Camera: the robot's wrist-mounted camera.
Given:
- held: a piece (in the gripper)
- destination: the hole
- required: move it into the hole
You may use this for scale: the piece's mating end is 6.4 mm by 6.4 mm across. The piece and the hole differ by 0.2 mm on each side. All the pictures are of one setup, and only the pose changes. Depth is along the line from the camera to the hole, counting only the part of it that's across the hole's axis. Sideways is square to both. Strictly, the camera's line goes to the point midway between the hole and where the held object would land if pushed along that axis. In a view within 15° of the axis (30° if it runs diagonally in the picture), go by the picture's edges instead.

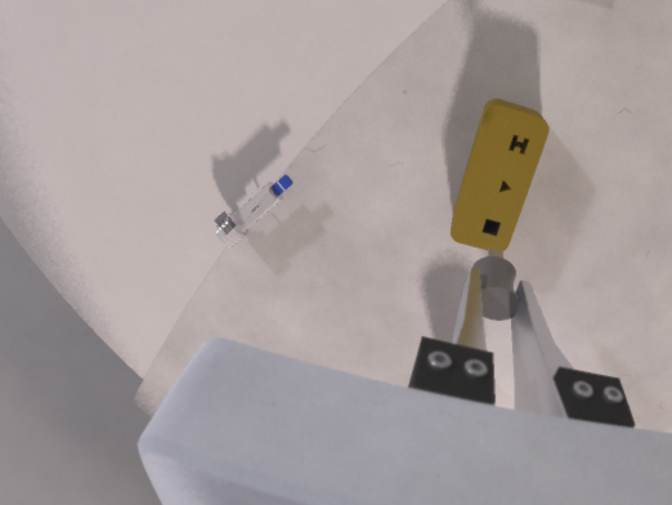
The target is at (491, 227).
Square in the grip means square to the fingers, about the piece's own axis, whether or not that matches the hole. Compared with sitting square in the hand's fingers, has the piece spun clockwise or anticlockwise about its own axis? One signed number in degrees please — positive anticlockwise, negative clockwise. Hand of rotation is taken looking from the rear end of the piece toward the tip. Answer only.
0
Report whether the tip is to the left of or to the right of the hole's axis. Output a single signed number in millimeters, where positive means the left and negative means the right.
0
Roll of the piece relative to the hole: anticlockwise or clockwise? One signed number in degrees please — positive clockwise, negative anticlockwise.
0
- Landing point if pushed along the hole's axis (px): (491, 227)

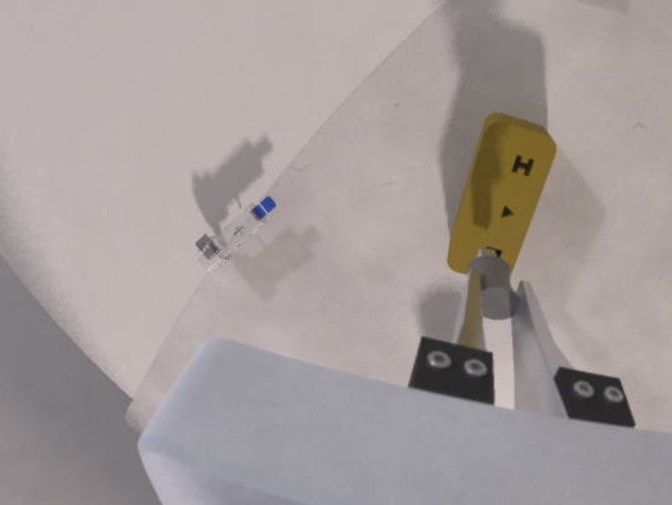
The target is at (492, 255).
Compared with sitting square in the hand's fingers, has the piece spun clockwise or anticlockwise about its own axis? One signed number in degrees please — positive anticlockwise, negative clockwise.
0
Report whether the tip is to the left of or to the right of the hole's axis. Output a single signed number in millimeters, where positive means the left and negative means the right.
3
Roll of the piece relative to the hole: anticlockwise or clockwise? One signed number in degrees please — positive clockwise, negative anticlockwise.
0
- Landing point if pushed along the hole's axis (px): (485, 247)

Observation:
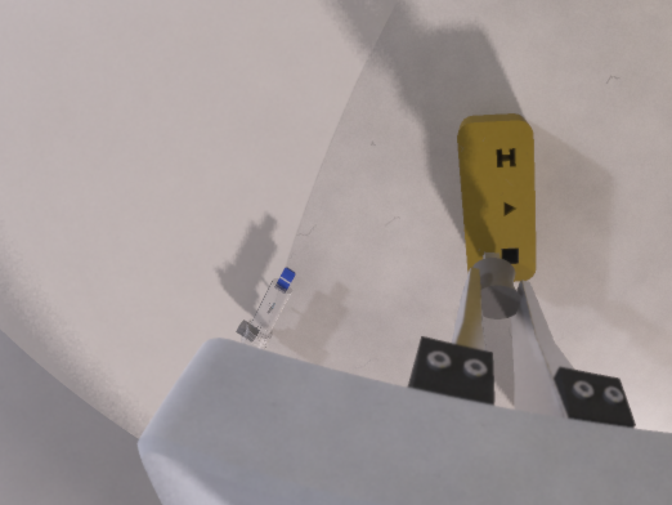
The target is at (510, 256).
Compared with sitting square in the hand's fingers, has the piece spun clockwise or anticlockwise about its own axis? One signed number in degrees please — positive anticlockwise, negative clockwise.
11
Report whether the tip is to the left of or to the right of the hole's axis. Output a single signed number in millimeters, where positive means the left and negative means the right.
8
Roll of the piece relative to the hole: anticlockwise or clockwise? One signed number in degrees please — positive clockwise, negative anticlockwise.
9
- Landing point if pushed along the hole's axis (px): (490, 257)

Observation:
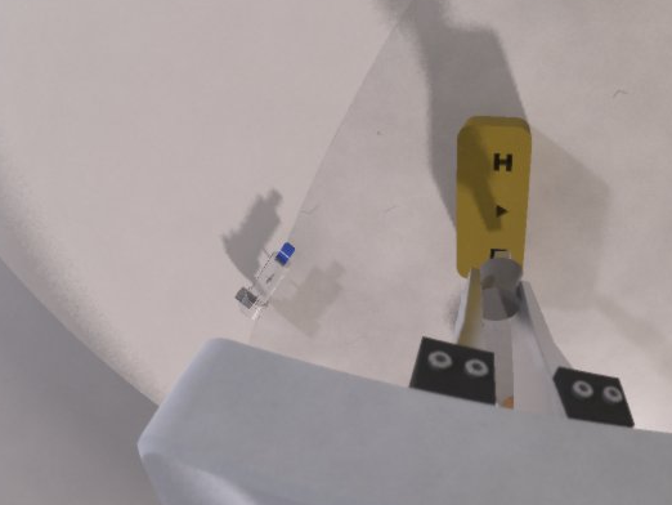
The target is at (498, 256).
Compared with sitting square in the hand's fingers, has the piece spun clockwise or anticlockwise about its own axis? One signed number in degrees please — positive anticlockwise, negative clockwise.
23
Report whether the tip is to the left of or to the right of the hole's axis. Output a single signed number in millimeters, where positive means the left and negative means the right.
-2
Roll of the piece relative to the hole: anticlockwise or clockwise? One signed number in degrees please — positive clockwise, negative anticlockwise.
-8
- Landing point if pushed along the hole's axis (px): (504, 250)

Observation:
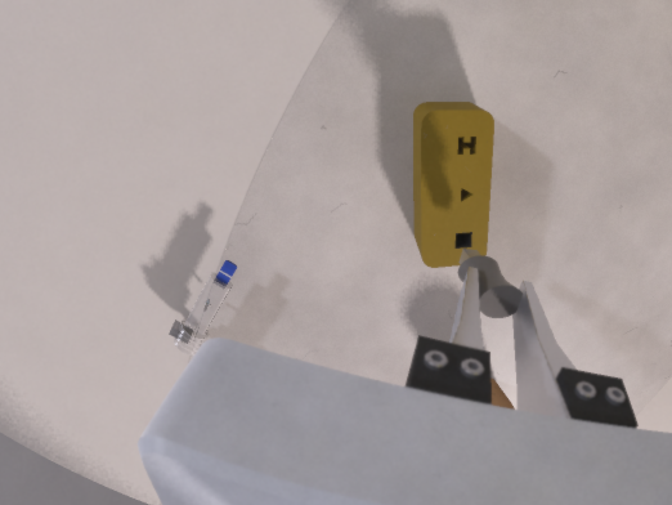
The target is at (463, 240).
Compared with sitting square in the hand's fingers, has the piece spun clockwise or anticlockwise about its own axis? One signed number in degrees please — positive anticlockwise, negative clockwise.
0
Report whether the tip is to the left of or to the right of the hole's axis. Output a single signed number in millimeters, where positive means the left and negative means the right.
2
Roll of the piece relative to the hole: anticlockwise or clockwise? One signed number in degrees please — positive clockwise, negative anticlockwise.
14
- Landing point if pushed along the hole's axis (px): (460, 243)
